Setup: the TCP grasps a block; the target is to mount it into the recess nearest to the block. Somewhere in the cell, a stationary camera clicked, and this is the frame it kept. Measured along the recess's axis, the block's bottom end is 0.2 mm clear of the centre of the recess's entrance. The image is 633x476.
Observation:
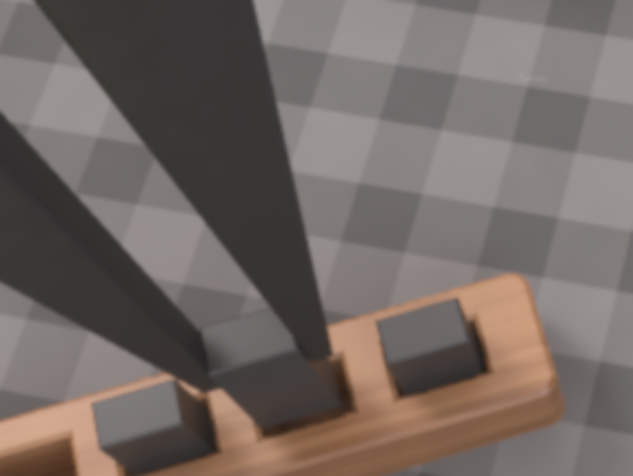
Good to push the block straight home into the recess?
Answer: Yes. It's lined up and straight, so guide it straight in.
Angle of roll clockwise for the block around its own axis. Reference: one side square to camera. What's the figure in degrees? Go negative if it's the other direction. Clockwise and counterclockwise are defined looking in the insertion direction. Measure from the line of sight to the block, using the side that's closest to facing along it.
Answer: +24
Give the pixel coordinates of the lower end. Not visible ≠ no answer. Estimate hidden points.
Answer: (297, 396)
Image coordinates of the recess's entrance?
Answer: (301, 396)
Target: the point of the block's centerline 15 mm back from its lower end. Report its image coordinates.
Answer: (273, 368)
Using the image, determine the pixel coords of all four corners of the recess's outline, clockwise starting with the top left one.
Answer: (249, 382), (340, 356), (353, 410), (261, 437)
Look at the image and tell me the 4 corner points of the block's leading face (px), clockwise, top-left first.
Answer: (255, 387), (330, 366), (339, 405), (263, 427)
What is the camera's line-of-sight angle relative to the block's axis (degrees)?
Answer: 26
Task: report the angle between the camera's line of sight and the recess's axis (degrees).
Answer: 26
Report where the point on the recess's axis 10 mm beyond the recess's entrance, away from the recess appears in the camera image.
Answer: (285, 377)
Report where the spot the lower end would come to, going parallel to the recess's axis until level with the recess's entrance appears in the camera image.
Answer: (297, 396)
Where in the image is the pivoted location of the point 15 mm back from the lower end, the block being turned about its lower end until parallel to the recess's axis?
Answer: (273, 368)
